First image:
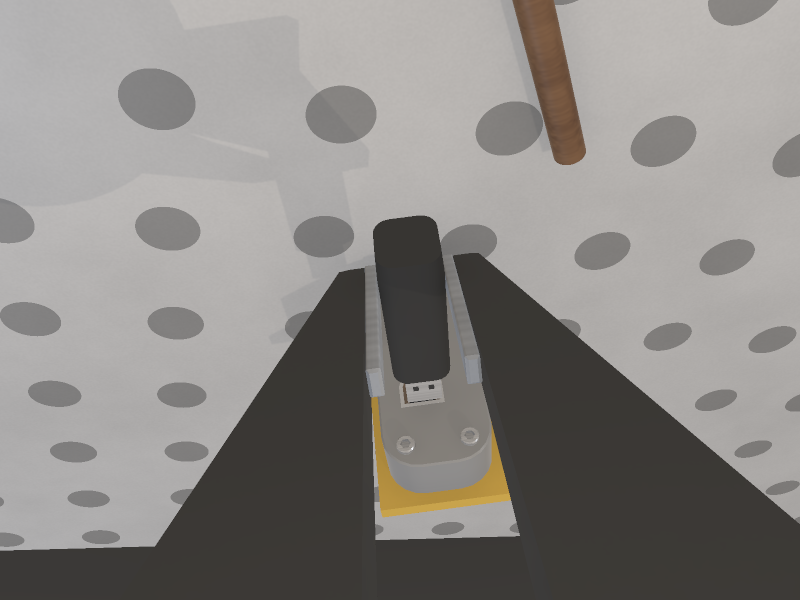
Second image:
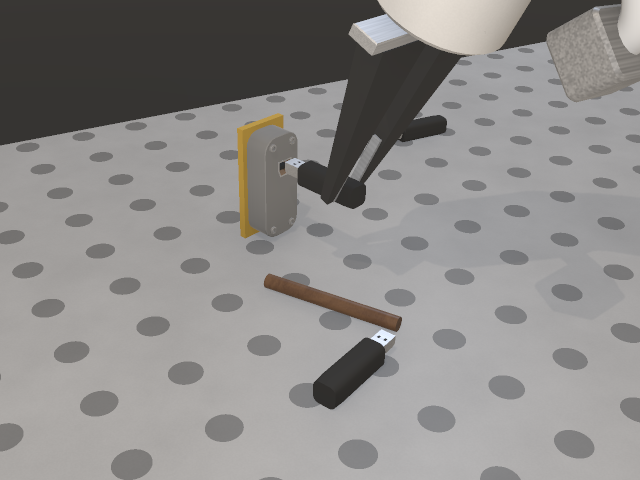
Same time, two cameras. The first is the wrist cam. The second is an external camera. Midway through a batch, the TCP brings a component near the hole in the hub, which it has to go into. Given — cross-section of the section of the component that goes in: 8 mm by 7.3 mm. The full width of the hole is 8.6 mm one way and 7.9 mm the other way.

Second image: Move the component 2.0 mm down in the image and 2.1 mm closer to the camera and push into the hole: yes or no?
No. That move goes the wrong way. Shift the component 2.0 mm down in the image and 2.1 mm farther from the camera. Then push it straight in.
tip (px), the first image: (423, 387)
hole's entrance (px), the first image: (420, 387)
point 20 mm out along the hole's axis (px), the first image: (413, 340)
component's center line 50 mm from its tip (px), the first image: (406, 243)
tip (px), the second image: (289, 165)
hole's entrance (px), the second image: (284, 167)
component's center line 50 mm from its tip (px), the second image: (357, 196)
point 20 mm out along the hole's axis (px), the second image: (310, 178)
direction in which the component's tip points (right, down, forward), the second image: [-0.72, -0.37, 0.59]
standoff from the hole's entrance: 4.4 mm
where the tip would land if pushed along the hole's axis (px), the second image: (283, 163)
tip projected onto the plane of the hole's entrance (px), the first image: (424, 397)
